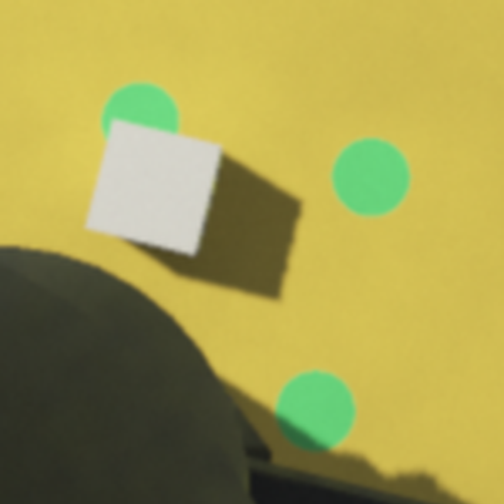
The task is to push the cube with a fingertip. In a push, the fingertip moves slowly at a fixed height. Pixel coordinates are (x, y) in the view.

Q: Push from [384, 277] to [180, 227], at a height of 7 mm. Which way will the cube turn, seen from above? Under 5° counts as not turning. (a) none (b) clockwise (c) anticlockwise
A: b
